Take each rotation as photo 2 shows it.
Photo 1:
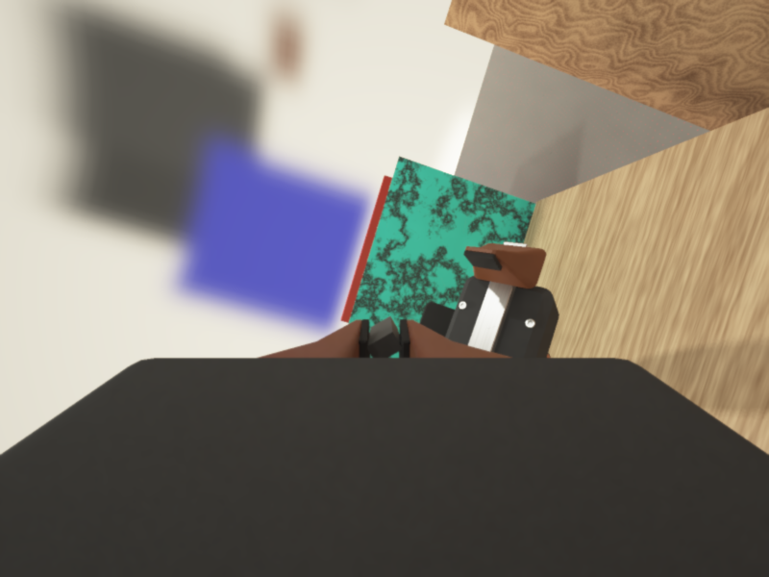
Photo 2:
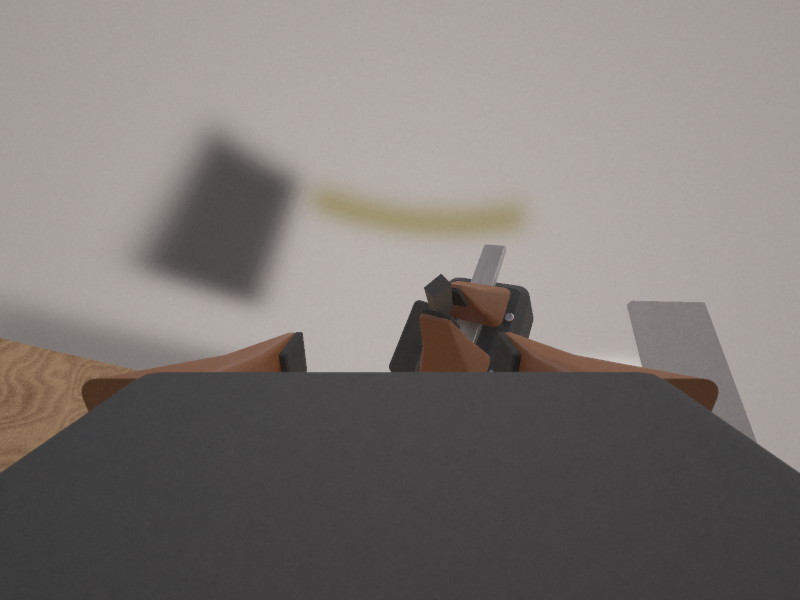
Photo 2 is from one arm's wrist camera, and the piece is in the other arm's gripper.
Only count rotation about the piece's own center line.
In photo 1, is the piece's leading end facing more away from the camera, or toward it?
away

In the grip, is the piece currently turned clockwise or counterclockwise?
clockwise
